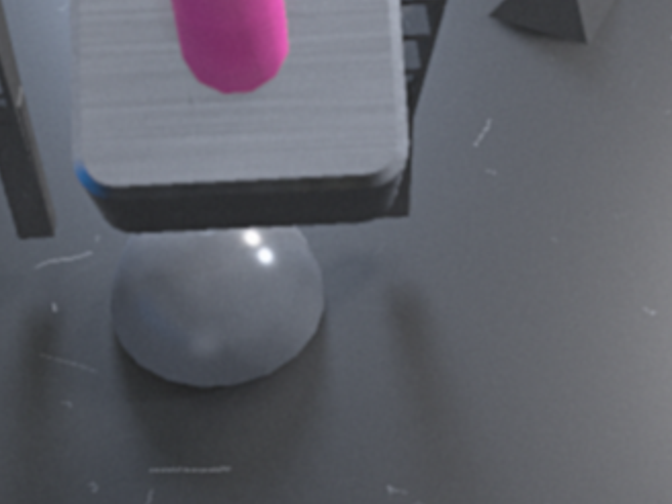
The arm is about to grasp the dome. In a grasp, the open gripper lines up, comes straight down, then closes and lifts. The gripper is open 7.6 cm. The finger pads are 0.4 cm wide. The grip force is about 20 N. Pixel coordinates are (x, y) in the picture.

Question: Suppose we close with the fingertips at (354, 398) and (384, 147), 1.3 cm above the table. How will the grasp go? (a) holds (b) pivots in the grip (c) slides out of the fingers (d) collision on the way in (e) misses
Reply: e
